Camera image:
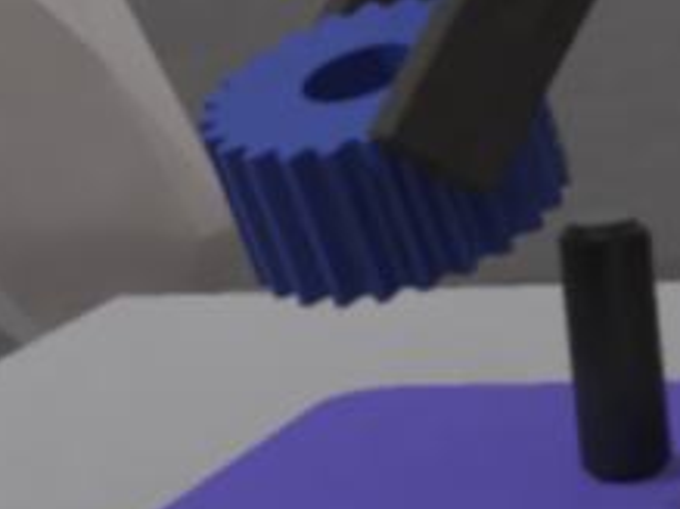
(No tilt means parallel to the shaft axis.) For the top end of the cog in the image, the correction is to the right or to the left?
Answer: right
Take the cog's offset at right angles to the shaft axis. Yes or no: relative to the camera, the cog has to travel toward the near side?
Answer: No
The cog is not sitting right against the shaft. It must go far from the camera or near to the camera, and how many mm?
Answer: Far from the camera, by 16.9 mm.
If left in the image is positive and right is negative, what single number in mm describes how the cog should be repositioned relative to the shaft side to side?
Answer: -19.1 mm
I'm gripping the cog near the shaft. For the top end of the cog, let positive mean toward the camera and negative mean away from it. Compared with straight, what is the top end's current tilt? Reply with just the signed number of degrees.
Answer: 15.2
